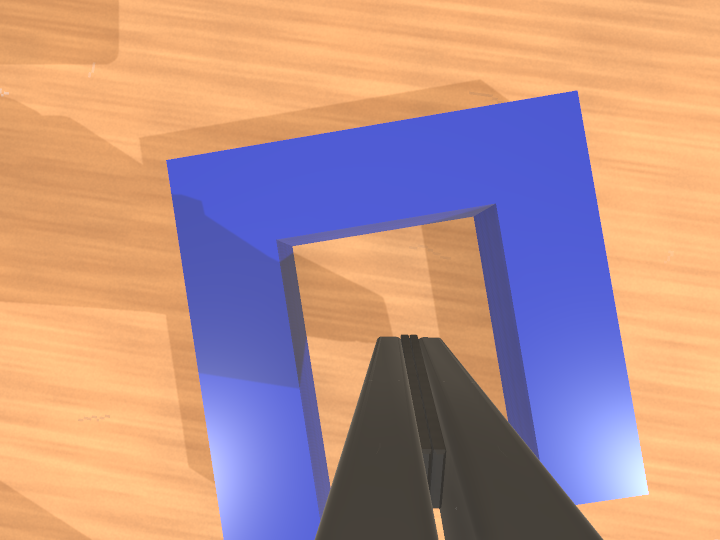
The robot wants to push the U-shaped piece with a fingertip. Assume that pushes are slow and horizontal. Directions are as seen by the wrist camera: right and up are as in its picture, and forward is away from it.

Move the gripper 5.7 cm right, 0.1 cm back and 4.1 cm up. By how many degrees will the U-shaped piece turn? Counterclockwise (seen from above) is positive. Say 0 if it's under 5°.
21

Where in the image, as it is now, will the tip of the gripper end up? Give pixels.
(638, 191)

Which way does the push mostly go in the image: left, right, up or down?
right

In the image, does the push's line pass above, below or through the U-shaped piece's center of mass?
Below it

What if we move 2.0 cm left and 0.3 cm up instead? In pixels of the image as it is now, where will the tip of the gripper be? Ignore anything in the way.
(328, 341)
